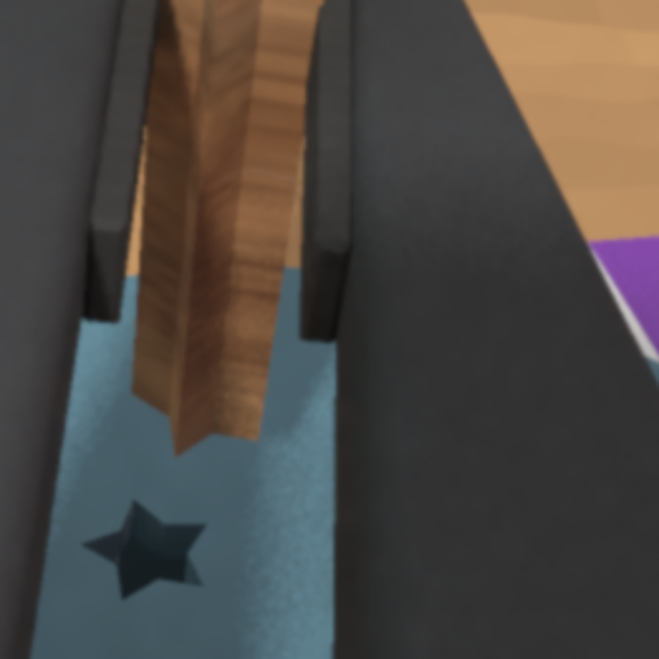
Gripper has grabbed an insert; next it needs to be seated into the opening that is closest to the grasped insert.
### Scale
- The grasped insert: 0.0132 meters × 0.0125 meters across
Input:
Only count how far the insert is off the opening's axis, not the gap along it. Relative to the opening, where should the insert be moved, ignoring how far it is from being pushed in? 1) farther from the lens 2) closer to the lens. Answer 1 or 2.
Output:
1
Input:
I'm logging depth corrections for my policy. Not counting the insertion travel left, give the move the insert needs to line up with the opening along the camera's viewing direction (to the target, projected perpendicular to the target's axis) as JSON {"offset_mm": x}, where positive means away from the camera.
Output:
{"offset_mm": 1}
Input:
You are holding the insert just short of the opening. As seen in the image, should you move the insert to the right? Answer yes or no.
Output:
No
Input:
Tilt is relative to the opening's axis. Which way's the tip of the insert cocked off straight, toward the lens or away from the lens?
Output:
Away
